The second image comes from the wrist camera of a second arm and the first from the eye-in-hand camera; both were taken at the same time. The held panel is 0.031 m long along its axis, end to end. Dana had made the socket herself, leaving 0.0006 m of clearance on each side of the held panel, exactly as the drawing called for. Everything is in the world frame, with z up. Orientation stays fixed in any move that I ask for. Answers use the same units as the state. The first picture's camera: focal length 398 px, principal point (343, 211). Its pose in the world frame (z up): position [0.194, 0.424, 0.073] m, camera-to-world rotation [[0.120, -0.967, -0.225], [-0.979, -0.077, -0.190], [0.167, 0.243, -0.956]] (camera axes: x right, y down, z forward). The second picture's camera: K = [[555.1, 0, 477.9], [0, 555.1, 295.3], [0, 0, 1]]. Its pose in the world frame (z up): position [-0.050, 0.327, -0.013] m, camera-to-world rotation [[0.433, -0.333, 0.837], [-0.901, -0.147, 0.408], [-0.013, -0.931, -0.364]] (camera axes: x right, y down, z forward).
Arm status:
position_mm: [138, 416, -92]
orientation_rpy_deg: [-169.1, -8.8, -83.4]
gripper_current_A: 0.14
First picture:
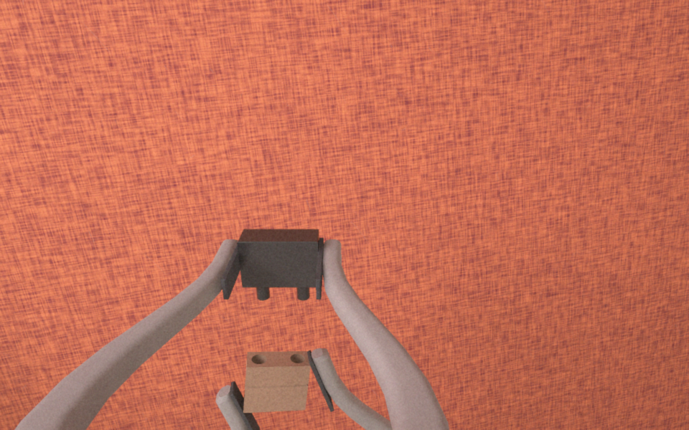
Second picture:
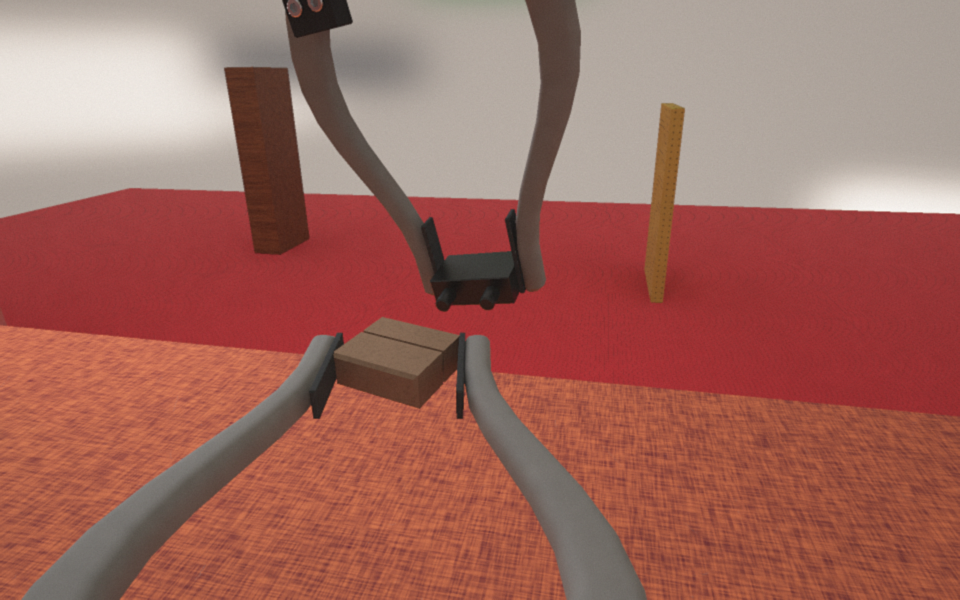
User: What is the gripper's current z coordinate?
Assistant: -92 mm
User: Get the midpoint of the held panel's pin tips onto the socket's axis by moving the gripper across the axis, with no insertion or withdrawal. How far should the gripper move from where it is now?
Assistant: [0, 0, 1]
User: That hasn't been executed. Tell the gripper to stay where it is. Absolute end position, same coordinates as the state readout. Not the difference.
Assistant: [138, 416, -92]
